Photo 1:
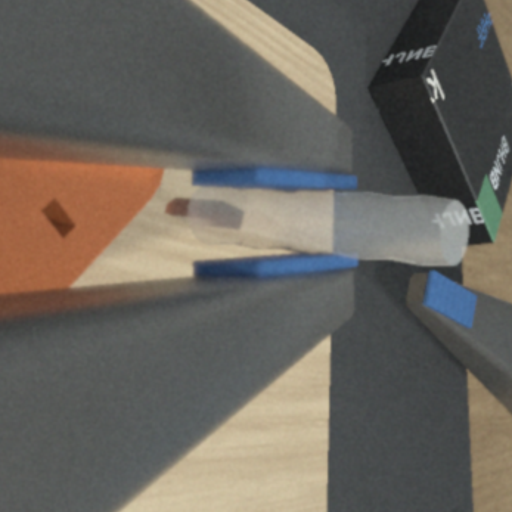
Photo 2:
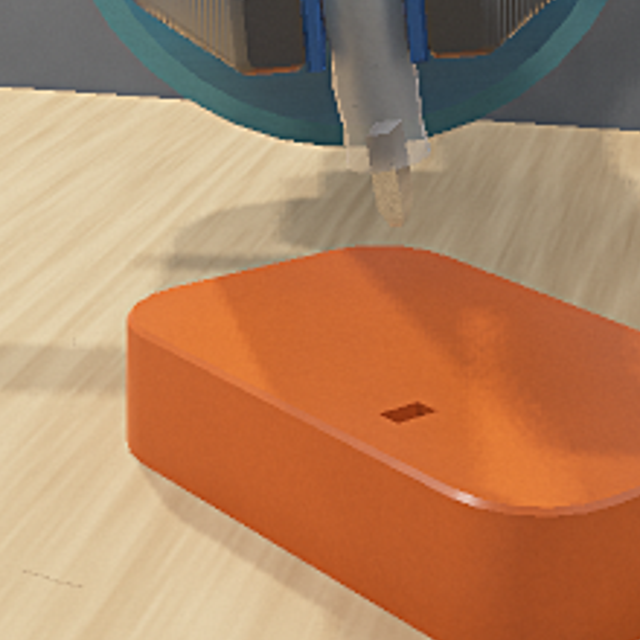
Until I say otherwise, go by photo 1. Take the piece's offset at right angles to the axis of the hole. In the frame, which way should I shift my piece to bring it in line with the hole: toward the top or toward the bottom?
top
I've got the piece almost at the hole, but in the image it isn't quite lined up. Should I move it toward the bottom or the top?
top
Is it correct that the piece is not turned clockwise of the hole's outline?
Yes
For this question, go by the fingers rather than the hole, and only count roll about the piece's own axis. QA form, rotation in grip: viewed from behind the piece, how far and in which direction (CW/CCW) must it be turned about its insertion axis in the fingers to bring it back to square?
17° CCW
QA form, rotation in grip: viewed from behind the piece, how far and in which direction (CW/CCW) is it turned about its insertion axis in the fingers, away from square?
17° CW
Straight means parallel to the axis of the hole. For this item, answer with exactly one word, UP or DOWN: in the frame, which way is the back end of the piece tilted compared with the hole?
DOWN
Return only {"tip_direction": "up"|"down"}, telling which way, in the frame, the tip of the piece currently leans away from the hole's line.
{"tip_direction": "up"}
